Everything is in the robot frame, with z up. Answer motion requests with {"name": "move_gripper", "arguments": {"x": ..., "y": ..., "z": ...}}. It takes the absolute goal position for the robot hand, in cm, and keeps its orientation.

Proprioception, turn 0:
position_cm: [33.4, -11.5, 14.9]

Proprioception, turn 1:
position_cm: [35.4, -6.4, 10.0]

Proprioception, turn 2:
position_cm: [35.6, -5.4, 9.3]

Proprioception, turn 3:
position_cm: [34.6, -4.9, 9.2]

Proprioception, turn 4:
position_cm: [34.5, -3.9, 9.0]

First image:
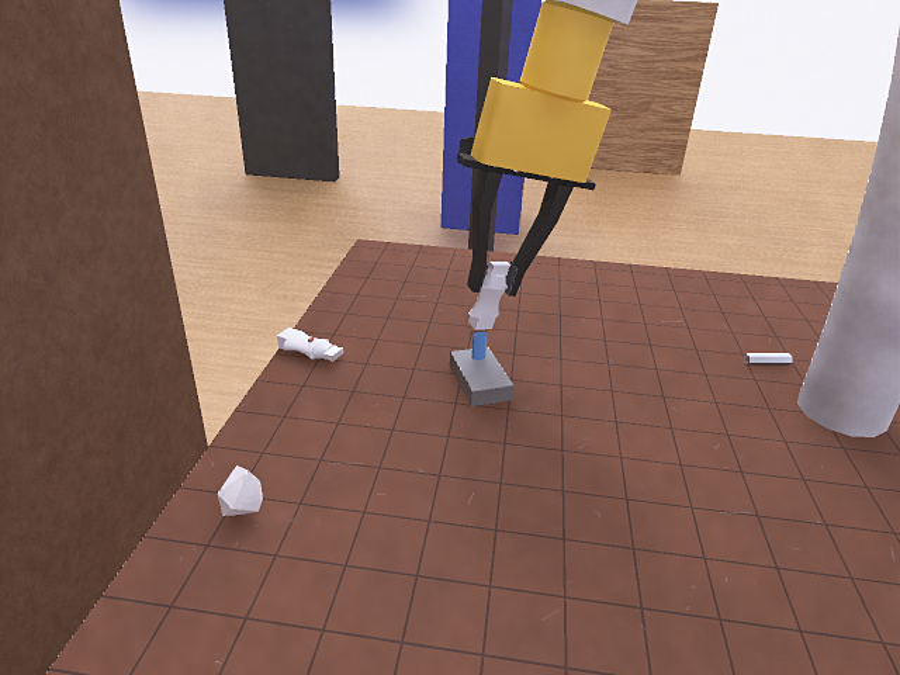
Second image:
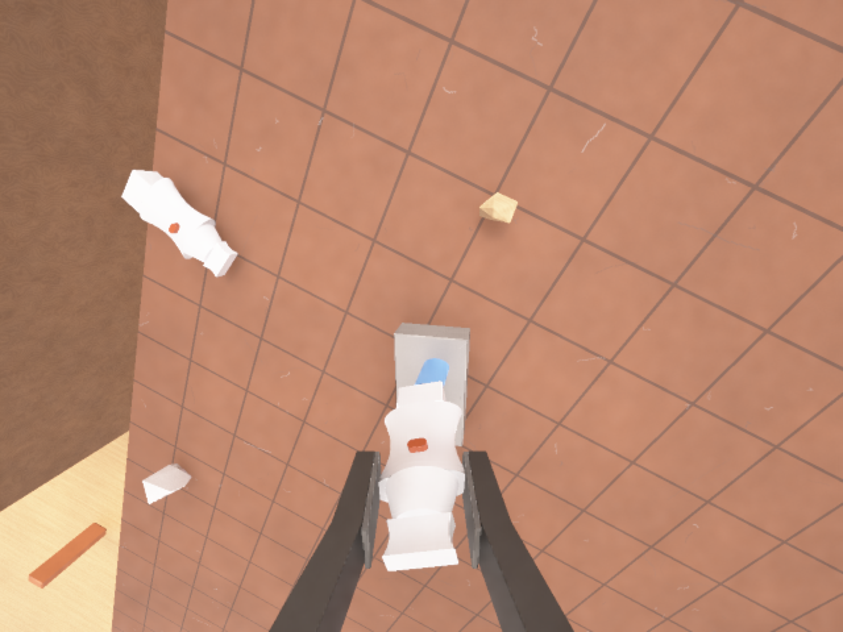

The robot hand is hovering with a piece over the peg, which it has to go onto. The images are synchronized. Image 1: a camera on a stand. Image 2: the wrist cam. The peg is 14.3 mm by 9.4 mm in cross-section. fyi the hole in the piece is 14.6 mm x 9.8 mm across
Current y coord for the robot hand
-3.9 cm

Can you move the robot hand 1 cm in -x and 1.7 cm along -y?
{"name": "move_gripper", "arguments": {"x": 33.5, "y": -5.6, "z": 9.0}}
